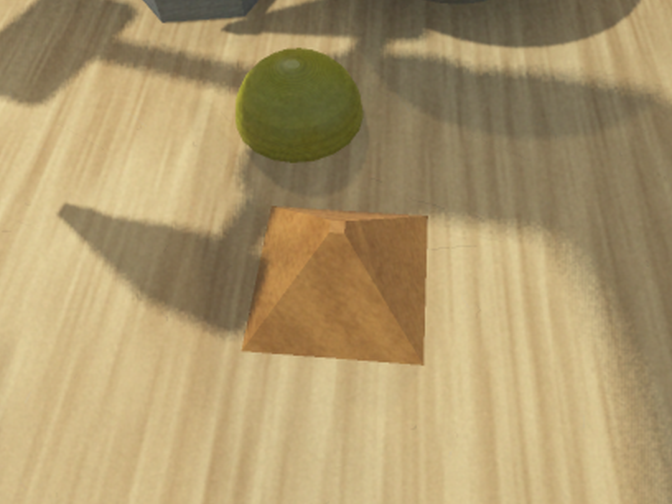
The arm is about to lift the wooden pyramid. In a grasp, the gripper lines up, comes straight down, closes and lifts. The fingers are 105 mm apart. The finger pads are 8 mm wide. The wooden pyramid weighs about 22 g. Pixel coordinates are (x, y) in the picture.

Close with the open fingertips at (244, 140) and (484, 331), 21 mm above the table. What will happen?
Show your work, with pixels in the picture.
Way in: clear.
The fingers overlap it by 8 mm from their tips.
They meet a corner or a slope.
That's too steep for friction to hold.
Answer: It slips out of the fingers as they lift.
